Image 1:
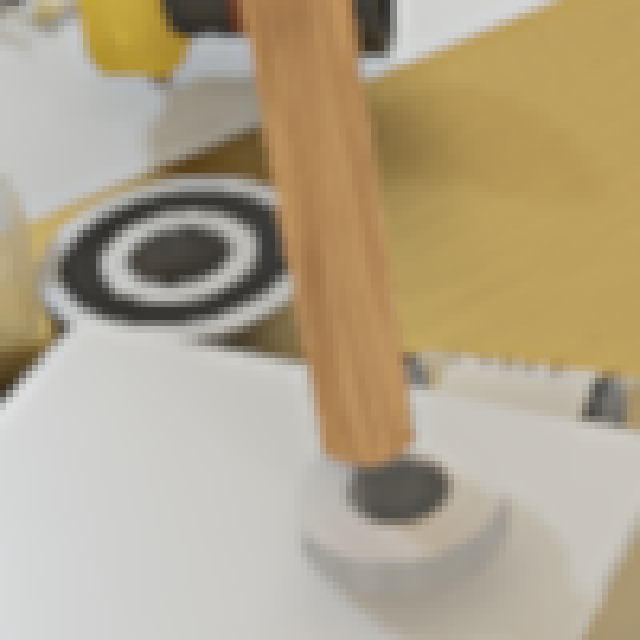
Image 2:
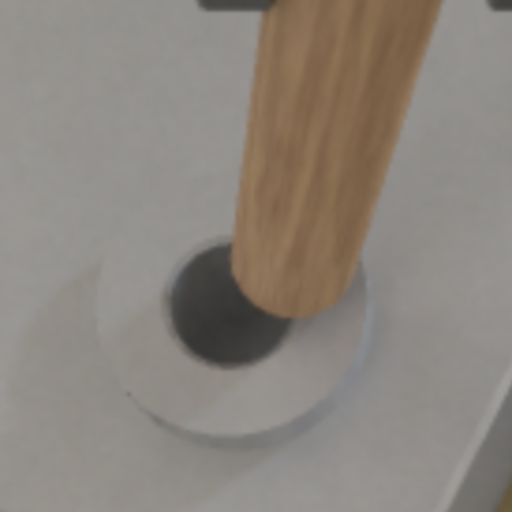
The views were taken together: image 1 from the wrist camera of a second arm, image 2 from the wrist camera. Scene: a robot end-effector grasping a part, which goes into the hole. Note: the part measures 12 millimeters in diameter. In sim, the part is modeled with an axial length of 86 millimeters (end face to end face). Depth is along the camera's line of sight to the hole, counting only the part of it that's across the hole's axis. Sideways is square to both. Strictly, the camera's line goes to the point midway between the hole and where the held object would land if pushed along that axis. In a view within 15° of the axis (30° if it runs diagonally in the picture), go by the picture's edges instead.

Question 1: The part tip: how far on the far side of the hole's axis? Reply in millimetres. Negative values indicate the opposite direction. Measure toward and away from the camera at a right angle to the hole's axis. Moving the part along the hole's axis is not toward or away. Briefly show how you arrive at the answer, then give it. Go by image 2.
Image 2: lower end at [293, 257], hole at [230, 301]
Image 1: lower end at [368, 440], hole at [399, 489]
Let g be the gap along the axis, d the offset away from image 2's camera, and s the offset to the right in image 2
s ≈ 7.2 mm
In image 2 it looks 1.3 mm out along the axis: 0.33 g + 0.94 d - 0.05 s = 1.3
In image 1 it looks 6.7 mm out along the axis: 0.76 g - 0.2 d + 0.61 s = 6.7
Solving: g = 3.2 mm, d = 0.6 mm
Answer: +0.6
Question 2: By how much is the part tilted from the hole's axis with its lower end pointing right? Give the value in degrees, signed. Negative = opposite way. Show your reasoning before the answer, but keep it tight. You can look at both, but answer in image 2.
Lower end at [293, 257]
50 mm back along its center line: [345, 28]
If it were straight, that would be at [214, 28]
The difference has a component of 121.4 px right
At about 14.09 px/mm, that's 121.4 / 14.09 = 8.6 mm
Its tail end leans asin(8.6 / 50) = 10° that way, so its lower end points left
Answer: -10
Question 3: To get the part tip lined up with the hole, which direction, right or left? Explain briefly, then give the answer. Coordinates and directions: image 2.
Lower end at [293, 257], hole at [230, 301]
Gap along the axis ≈ 3.2 mm
Pushed straight in, it lands at [297, 268]
Its miss has a component of 73.9 px right
Scale that way ≈ 10.28 px/mm
Offset = 73.9 / 10.28 = 7.2 mm
Answer: left
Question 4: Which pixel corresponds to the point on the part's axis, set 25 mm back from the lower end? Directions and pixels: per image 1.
[338, 257]
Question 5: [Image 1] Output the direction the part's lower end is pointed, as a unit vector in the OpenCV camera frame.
[0.05, 0.81, 0.59]
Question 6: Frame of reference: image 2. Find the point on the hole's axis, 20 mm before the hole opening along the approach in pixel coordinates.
[198, 232]
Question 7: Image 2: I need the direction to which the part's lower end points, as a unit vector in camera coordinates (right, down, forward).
[-0.12, 0.14, 0.98]
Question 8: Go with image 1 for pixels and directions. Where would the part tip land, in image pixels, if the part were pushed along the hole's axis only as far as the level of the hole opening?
[371, 459]
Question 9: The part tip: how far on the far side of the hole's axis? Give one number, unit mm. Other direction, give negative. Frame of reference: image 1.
+6.6
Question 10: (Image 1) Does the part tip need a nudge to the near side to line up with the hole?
yes
